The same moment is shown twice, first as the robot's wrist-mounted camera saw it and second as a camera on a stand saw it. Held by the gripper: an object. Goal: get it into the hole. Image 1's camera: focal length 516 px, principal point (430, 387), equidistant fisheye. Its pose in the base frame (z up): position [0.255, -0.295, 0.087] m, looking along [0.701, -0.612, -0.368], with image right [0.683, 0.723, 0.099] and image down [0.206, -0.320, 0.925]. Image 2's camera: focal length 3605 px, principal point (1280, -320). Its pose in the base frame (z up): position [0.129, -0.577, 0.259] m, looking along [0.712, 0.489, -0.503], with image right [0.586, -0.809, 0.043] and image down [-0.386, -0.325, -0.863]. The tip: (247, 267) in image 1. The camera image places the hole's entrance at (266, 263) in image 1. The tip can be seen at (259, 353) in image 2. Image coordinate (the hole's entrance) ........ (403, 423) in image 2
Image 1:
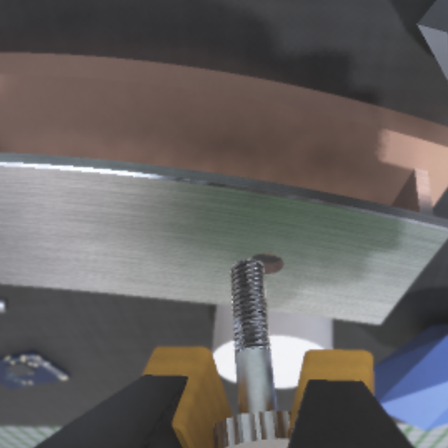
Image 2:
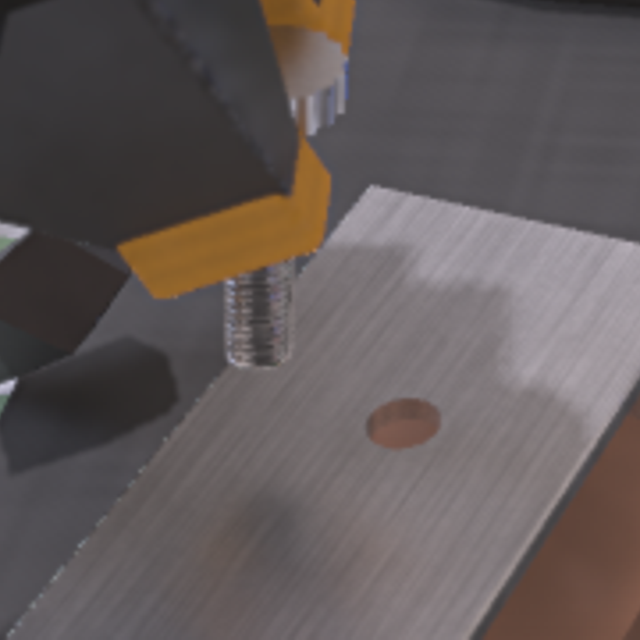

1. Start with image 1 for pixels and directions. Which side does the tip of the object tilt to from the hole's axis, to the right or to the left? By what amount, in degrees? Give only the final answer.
7 deg left

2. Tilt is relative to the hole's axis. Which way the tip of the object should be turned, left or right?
It should be turned to the right.

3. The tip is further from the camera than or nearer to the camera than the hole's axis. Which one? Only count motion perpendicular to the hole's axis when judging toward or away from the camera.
Nearer

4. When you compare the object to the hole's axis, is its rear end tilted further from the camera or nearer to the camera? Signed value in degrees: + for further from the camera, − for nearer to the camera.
4
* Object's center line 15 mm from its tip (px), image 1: (252, 349)
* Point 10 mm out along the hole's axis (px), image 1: (263, 307)
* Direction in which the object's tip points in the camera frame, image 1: [-0.19, -0.95, 0.26]
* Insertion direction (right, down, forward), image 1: [-0.10, -0.92, 0.37]
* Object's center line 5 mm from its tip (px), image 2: (259, 307)
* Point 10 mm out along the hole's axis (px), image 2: (394, 341)
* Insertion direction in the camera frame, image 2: [-0.04, 0.86, 0.50]
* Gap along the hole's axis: 9.4 mm
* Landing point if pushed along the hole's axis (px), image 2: (269, 431)
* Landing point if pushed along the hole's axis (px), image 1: (252, 224)

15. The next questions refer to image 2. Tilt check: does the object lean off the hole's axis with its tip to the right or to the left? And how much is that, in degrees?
7 deg left

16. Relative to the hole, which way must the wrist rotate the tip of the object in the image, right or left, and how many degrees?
Right, 7 degrees

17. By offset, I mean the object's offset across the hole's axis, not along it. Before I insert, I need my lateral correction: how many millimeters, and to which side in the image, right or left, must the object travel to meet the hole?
12.1 mm, right
